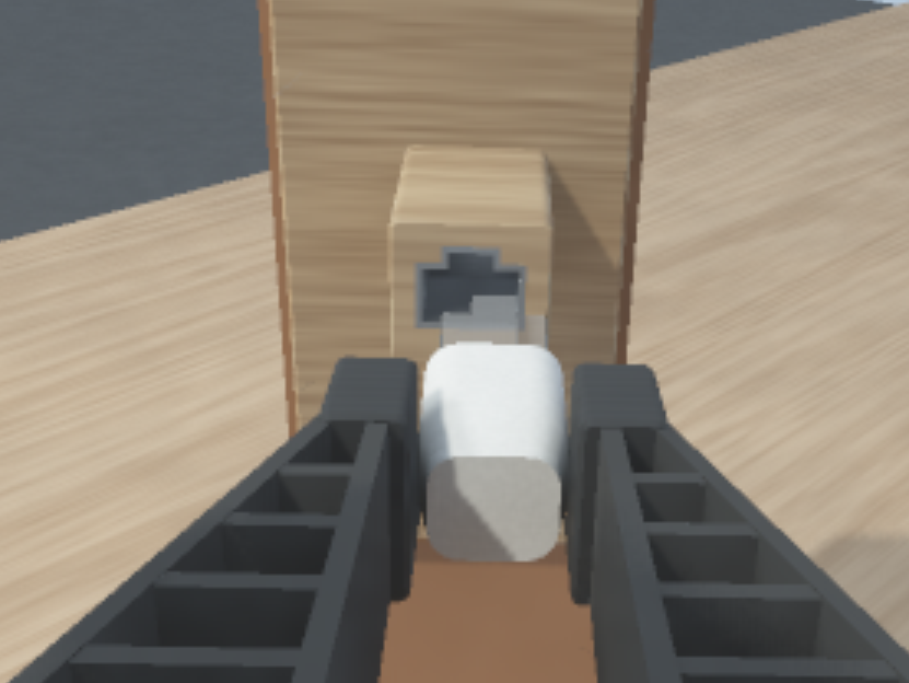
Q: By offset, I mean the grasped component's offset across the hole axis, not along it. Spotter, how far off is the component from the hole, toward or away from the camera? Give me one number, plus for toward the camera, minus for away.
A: +3 mm

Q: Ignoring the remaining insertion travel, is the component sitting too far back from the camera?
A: No.

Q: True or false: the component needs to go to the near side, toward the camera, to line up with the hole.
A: False

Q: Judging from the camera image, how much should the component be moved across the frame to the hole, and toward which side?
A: 3 mm toward the left

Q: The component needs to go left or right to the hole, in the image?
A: Left
